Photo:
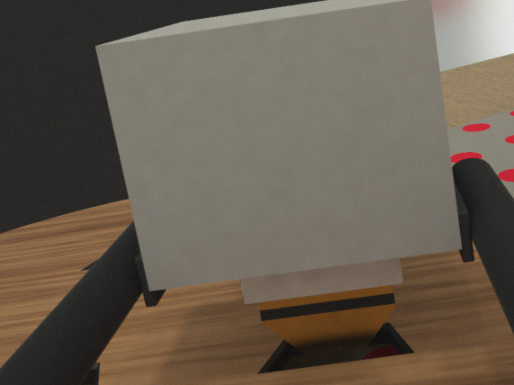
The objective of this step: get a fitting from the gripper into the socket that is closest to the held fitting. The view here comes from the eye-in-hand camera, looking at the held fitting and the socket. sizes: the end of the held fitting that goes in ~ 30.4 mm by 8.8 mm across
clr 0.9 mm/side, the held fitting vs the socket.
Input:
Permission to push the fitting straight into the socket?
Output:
Yes. It's lined up and straight, so slide it straight in.
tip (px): [336, 345]
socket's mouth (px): [336, 345]
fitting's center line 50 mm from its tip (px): [302, 143]
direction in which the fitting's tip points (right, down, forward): [0.15, 0.98, 0.16]
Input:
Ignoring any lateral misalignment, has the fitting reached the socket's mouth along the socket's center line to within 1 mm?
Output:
yes
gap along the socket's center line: 0.2 mm
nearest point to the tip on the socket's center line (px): [336, 345]
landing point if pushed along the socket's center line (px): [336, 346]
